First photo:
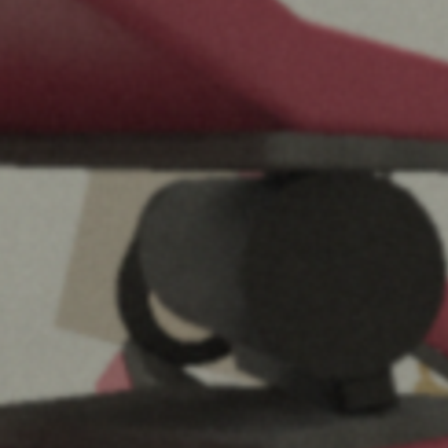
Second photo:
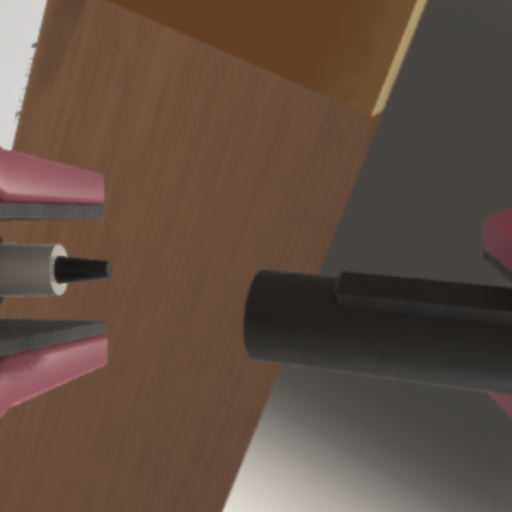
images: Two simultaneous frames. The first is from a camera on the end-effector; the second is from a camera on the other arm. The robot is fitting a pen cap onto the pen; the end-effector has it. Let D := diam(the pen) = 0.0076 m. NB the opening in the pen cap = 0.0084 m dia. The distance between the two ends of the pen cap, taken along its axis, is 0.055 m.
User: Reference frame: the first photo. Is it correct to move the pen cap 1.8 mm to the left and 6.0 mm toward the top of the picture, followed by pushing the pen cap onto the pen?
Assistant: Not yet. That move goes the wrong way. Swing the pen cap's back end 7 deg to the left and 2 deg toward the bottom of the picture, pivoting on its leading end. Move the pen cap 1.8 mm to the left and 6.0 mm toward the bottom of the picture. Then guide it straight on.
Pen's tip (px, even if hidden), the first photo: (191, 308)
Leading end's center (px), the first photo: (214, 251)
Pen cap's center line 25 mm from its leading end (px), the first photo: (263, 260)
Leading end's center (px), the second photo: (256, 314)
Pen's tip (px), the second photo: (109, 269)
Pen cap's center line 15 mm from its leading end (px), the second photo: (375, 328)
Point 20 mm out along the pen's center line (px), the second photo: (258, 268)
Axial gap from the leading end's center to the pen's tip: 19.2 mm
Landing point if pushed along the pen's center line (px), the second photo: (115, 313)
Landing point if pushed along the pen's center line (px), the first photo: (212, 237)
